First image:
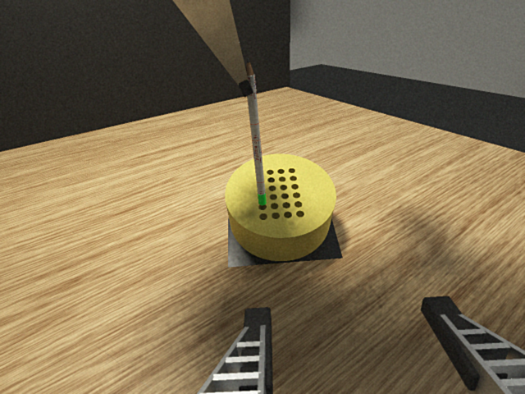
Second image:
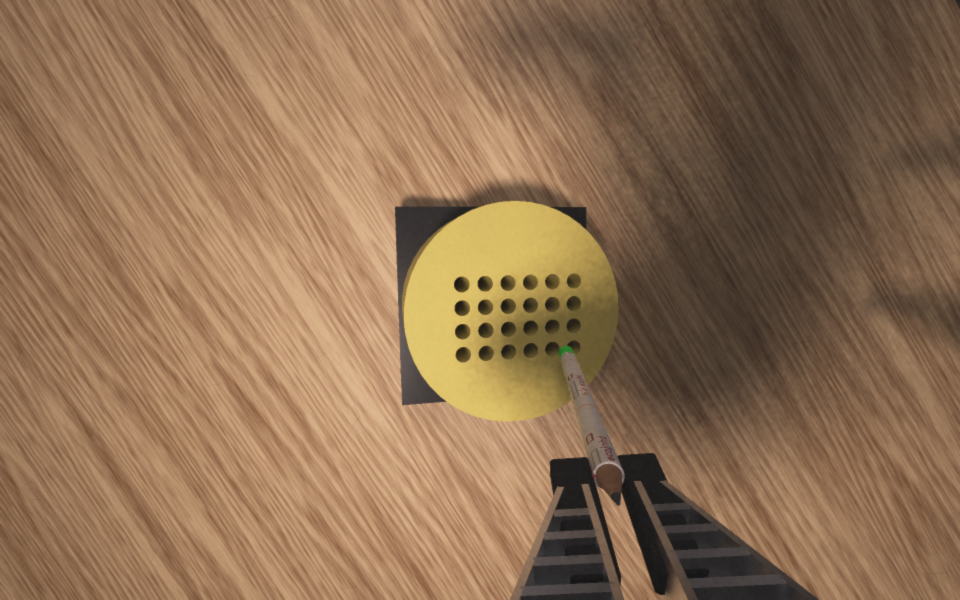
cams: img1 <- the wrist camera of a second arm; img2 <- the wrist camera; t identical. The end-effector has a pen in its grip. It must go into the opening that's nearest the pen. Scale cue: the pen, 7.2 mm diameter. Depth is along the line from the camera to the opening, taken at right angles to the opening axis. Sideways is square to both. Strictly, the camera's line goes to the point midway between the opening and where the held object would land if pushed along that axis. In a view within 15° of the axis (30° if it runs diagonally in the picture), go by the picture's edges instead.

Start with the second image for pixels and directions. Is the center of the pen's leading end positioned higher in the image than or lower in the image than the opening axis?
higher
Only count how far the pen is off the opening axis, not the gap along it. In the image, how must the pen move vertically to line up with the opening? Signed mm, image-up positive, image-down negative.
-2 mm
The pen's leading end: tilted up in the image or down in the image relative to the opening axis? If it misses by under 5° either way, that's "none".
up
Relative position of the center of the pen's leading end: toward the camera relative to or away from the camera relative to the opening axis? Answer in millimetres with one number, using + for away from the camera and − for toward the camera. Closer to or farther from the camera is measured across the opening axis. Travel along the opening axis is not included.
+3
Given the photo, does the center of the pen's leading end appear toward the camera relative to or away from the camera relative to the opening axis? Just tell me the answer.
away
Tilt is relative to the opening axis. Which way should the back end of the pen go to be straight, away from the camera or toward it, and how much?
Away from the camera, 14 degrees.
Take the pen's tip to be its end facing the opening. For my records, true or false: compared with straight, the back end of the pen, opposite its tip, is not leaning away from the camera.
True
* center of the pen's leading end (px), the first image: (262, 203)
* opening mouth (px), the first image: (262, 206)
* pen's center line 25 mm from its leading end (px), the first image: (260, 179)
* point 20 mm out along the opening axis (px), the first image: (261, 192)
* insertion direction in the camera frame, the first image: [0.03, 0.64, 0.76]
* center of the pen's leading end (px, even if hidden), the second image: (565, 352)
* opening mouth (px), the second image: (552, 349)
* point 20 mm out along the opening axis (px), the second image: (568, 358)
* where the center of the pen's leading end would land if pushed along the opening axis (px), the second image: (558, 348)
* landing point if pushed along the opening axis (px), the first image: (262, 209)
